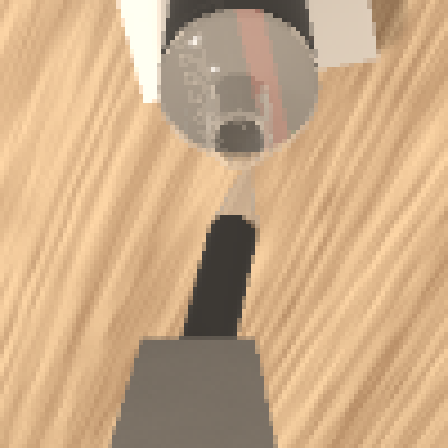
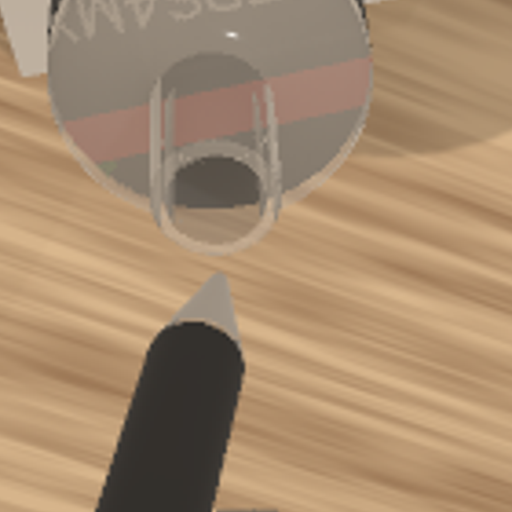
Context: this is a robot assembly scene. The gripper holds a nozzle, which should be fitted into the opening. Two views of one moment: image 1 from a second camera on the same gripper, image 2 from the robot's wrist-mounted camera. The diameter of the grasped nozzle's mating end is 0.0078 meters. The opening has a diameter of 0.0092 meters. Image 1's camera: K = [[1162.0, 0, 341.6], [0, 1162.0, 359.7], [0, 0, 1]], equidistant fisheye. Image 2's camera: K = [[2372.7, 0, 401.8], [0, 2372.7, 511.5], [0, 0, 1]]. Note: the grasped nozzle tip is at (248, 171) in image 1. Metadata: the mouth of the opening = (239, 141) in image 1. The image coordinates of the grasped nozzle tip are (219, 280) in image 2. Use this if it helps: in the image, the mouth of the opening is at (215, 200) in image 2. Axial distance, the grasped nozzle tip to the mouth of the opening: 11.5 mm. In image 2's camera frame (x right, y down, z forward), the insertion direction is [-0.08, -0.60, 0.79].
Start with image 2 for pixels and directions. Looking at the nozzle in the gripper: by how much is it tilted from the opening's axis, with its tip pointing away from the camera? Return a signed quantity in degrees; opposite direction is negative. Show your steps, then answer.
Tip at (219, 280)
30 mm back along its center line: (175, 434)
If it were straight, that would be at (227, 484)
The difference has a component of 47.5 px nearer to the camera
At about 10.61 px/mm, that's 47.5 / 10.61 = 4.5 mm
Its tail end leans asin(4.5 / 30) = 9° that way, so its tip points further from the camera
Answer: 9
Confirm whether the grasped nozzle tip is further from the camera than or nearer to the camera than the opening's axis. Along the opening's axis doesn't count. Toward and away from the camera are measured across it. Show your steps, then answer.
Image 2: tip at (219, 280), opening at (215, 200)
Image 1: tip at (248, 171), opening at (239, 141)
Let g be the gap along the axis, d the offset away from image 2's camera, and s the offset to the right in image 2
s ≈ 0.0 mm
In image 2 it looks 6.9 mm out along the axis: 0.49 g + 0.87 d = 6.9
In image 1 it looks 1.4 mm across the axis (right is positive): 1.0 d + 0.01 s = 1.4
Solving: g = 11.6 mm, d = 1.4 mm
Answer: Further
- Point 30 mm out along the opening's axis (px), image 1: (240, 225)
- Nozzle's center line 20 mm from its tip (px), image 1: (230, 242)
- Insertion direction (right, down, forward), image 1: [-0.08, -0.60, 0.79]
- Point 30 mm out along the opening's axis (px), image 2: (223, 386)
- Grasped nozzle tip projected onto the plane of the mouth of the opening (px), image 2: (216, 214)
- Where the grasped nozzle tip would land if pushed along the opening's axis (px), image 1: (247, 141)
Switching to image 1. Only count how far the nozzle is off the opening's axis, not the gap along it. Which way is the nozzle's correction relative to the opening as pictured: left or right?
Left
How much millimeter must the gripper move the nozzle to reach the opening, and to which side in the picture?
1.4 mm to the left
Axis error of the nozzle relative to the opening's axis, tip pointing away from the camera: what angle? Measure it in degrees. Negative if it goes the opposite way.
-7
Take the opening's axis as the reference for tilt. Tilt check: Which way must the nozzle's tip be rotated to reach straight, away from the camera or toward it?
The tip must be rotated 7° away from the camera.
